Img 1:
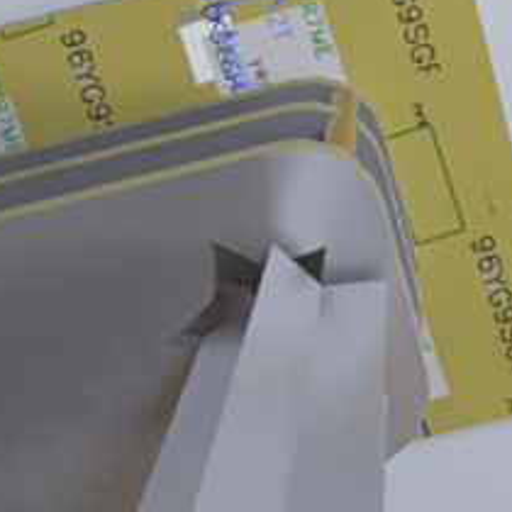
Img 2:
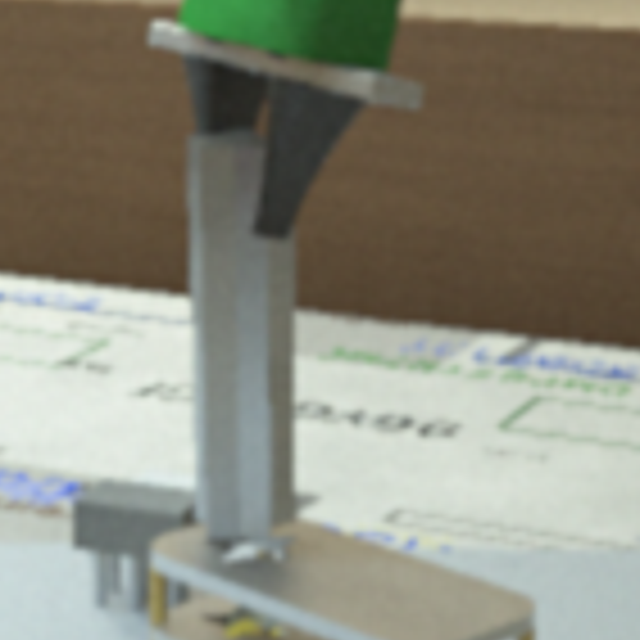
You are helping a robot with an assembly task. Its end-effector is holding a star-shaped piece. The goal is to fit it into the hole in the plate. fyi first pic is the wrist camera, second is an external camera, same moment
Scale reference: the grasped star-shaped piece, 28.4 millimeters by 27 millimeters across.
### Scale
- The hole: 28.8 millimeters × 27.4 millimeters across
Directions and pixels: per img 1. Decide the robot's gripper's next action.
Twist the star-shaped piece 15° counterclockwise, as seen from its rear end. Shift the star-shaped piece 6.5 mm left. Then slide it straight in.
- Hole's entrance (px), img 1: [263, 320]
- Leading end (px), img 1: [304, 337]
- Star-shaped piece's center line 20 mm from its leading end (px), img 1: [293, 401]
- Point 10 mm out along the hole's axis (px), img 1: [257, 351]
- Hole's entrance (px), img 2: [251, 544]
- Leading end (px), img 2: [243, 525]
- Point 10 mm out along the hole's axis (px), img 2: [251, 510]
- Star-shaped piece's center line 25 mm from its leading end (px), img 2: [242, 441]
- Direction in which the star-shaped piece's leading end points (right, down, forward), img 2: [0.03, 0.96, 0.27]
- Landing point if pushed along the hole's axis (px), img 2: [243, 537]
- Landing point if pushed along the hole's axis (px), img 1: [306, 327]
